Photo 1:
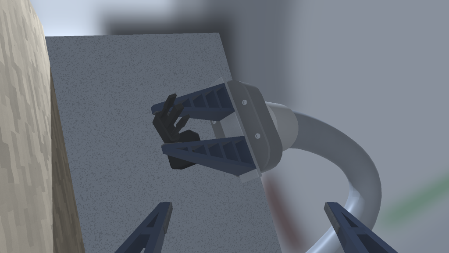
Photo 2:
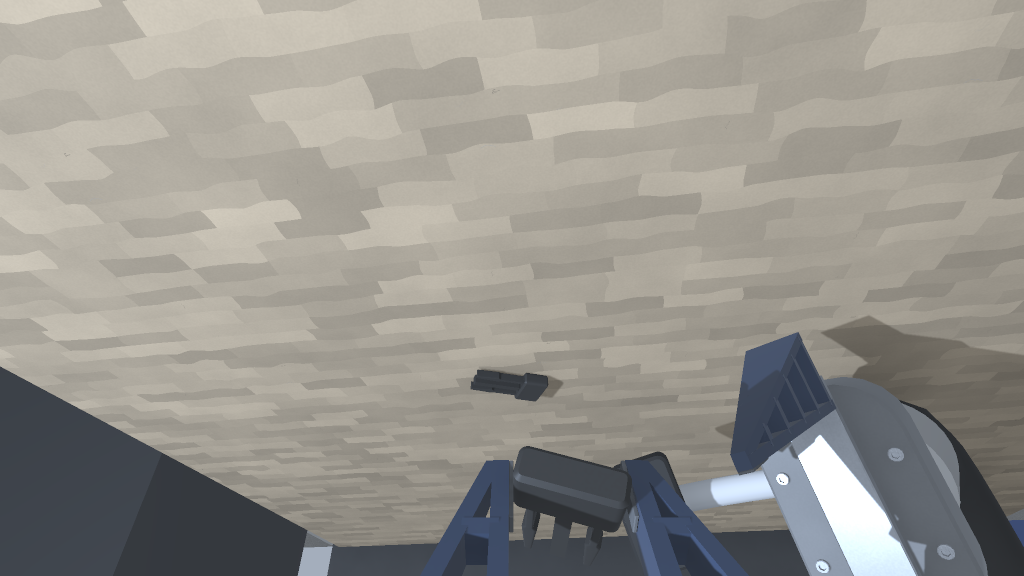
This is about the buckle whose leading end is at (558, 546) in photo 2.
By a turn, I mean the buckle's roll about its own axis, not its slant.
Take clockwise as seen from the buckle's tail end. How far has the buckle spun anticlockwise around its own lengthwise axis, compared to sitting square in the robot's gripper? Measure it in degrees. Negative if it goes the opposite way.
-15.7
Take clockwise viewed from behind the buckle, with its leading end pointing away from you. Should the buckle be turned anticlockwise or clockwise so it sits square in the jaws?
anticlockwise
